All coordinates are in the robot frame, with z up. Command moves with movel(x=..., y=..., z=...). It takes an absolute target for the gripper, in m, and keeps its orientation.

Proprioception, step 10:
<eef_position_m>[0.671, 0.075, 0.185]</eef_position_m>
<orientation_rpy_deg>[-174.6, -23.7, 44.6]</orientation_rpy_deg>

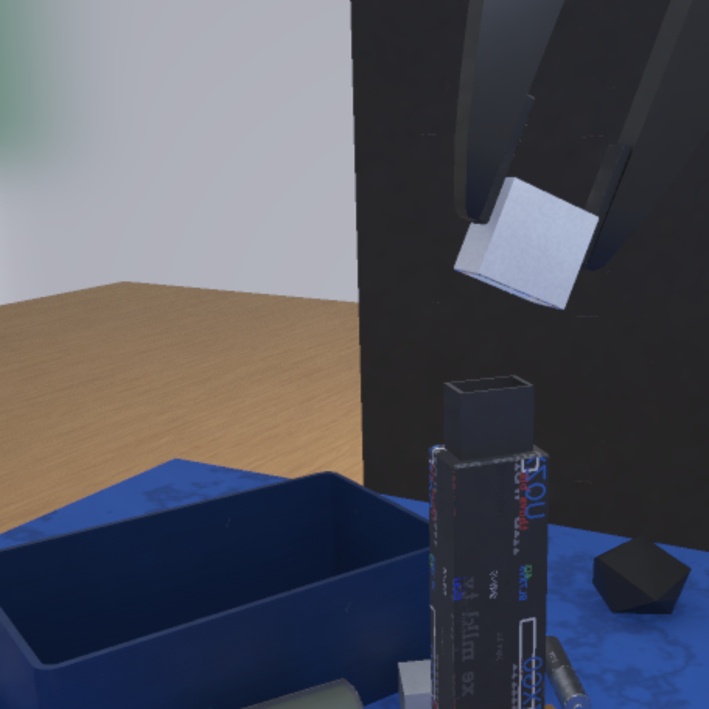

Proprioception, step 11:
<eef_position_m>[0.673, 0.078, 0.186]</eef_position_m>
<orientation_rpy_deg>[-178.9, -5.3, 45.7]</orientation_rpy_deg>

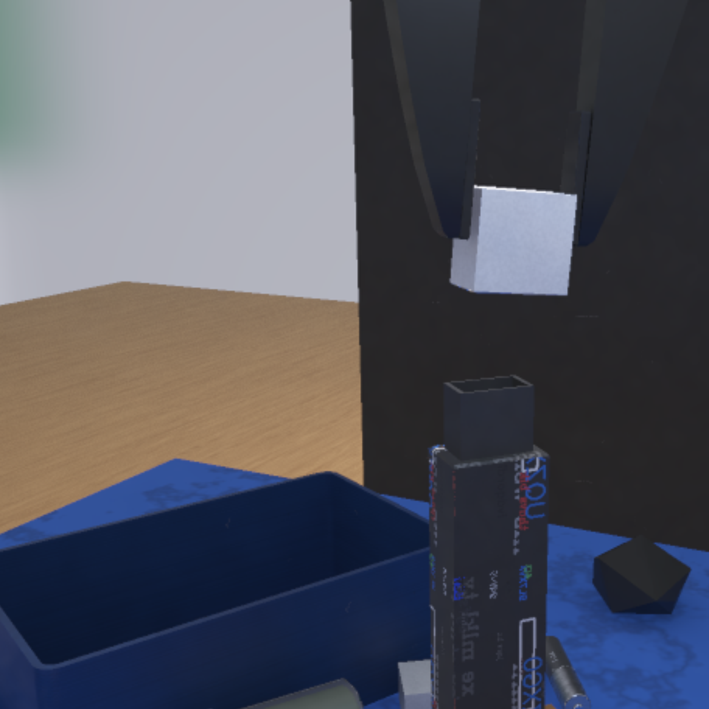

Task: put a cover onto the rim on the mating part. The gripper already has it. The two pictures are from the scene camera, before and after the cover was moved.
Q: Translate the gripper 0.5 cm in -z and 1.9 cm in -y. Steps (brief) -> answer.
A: Now at [0.673, 0.078, 0.186]
Move by [0.000, -0.019, -0.005]
x: 0.673 + 0.000 = 0.673
y: 0.078 - 0.019 = 0.059
z: 0.186 - 0.005 = 0.181
Answer: movel(x=0.673, y=0.059, z=0.181)

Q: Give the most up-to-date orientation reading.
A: [-178.9, -5.3, 45.7]

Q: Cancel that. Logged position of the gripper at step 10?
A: [0.671, 0.075, 0.185]
